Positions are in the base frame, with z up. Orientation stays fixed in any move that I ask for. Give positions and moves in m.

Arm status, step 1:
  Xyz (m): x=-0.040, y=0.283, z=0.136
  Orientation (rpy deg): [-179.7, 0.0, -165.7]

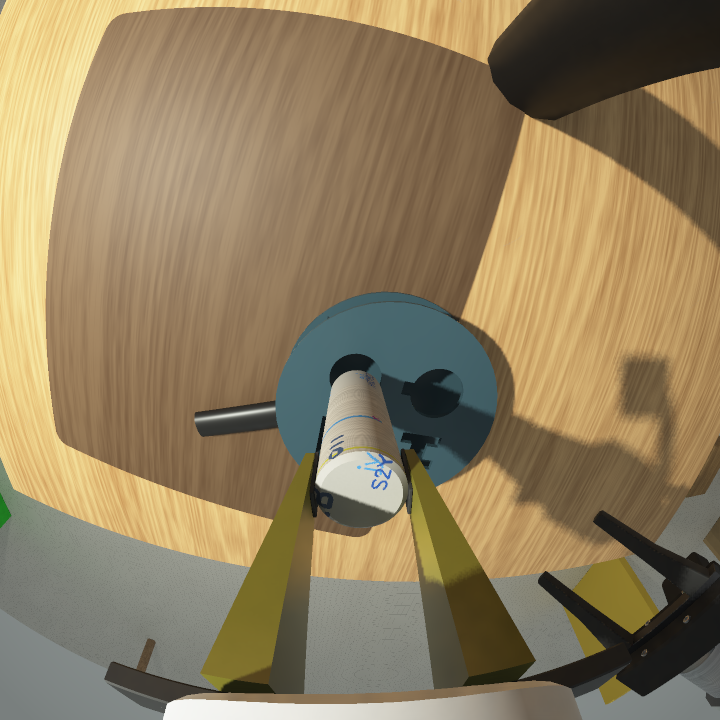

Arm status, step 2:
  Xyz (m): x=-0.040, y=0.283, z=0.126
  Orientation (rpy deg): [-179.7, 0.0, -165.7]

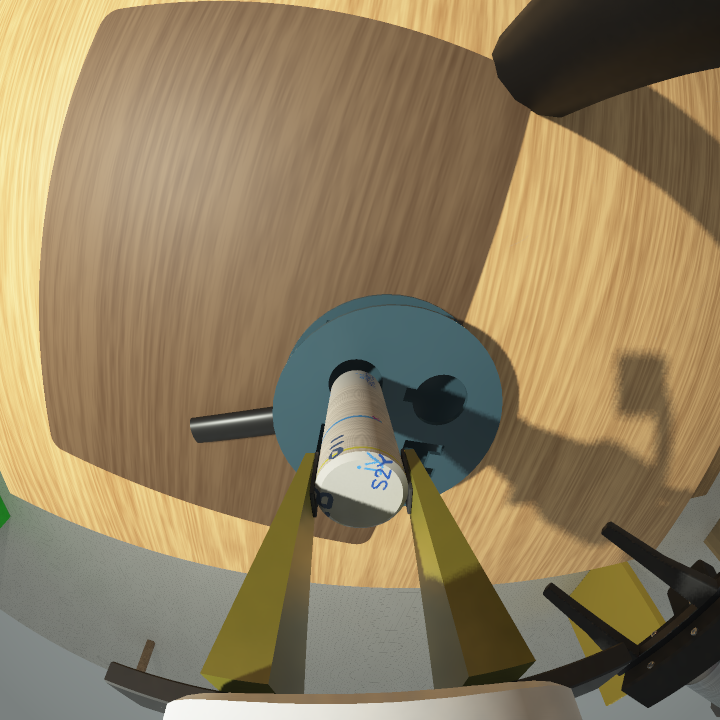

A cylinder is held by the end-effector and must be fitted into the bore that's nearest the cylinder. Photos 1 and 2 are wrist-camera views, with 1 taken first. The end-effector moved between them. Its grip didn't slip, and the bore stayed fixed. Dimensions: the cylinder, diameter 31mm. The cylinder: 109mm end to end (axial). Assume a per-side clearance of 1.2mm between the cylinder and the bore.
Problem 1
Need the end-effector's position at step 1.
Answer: x=-0.040, y=0.283, z=0.136

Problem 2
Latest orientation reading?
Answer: [-179.7, 0.0, -165.7]

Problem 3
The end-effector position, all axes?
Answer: x=-0.040, y=0.283, z=0.126
